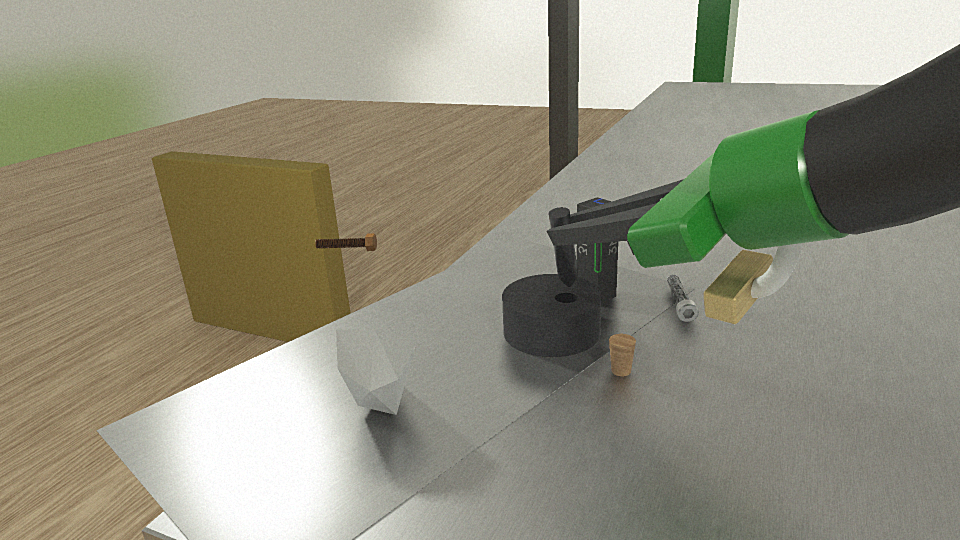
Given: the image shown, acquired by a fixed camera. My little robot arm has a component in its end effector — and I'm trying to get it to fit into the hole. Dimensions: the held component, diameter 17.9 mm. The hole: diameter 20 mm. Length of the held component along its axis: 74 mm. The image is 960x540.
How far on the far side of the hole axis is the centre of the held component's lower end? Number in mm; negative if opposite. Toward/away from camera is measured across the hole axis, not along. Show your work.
Lower end at (569, 285), hole at (566, 297)
Gap along the axis ≈ 6.6 mm
Pushed straight in, it lands at (569, 291)
Its miss has a component of 6.1 px to the far side
Scale that way ≈ 0.51 px/mm
Offset = 6.1 / 0.51 = 12.0 mm
Answer: 12.0
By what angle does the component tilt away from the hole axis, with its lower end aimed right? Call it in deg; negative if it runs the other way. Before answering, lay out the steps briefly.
Lower end at (569, 285)
50 mm back along its center line: (562, 237)
If it were straight, that would be at (569, 232)
The difference has a component of 6.9 px left
At about 1.18 px/mm, that's 6.9 / 1.18 = 5.8 mm
Its back end leans asin(5.8 / 50) = 7° that way, so its lower end points right
Answer: 7
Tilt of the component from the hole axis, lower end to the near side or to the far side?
Far side
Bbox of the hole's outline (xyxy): [554, 292, 577, 302]
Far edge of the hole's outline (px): (566, 292)
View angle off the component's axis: 55°
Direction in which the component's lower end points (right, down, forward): [0.19, 0.83, 0.53]
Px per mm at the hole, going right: 1.1
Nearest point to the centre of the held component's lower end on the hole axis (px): (566, 291)
